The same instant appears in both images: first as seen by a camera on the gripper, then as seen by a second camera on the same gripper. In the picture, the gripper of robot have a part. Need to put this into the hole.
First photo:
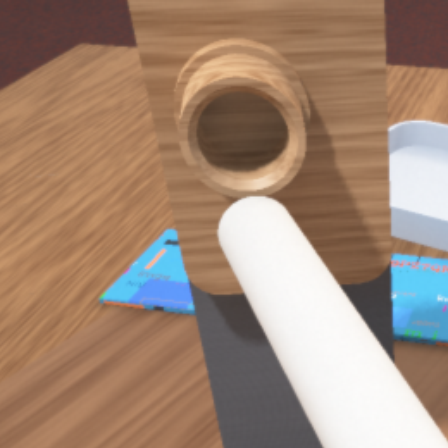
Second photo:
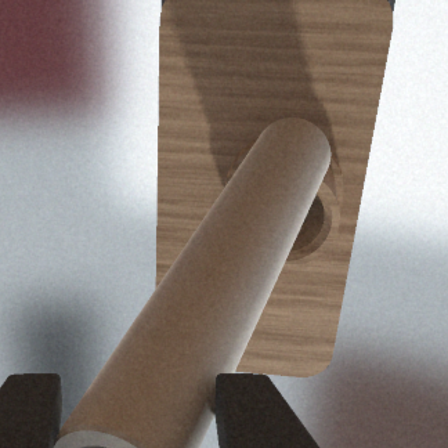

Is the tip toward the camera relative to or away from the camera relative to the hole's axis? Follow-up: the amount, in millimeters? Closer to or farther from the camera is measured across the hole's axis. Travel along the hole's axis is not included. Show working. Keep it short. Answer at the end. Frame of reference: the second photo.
The second photo: tip at x=292, y=154, hole at x=283, y=220
The first photo: tip at x=256, y=232, hole at x=243, y=140
Let g be the gap along the axis, d the offset away from the second photo's camera, and s the offset to the right in the second photo
s ≈ 2.6 mm
In the second photo it looks -15.7 mm out along the axis: 0.45 g + 0.9 d - 0.01 s = -15.7
In the first photo it looks 20.9 mm out along the axis: 0.36 g - 0.9 d + 0.23 s = 20.9
Solving: g = 5.7 mm, d = -20.3 mm
Answer: 20.3 mm toward
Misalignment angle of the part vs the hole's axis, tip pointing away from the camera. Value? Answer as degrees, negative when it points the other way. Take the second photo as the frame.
0
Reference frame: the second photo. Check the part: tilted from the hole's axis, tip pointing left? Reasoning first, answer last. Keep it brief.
Tip at x=292, y=154
50 mm back along its center line: x=235, y=255
If it were straight, that would be at x=296, y=255
The difference has a component of 61.0 px left
At about 5.37 px/mm, that's 61.0 / 5.37 = 11.4 mm
Its rear end leans asin(11.4 / 50) = 13° that way, so its tip points right
Answer: No
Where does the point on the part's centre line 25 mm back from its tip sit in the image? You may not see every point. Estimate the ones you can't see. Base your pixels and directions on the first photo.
x=283, y=278
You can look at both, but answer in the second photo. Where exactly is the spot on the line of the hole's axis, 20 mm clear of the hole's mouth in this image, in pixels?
x=284, y=258
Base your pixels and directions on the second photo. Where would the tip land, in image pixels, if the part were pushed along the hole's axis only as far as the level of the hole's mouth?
x=292, y=145
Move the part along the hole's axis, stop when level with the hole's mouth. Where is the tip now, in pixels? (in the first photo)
x=255, y=221
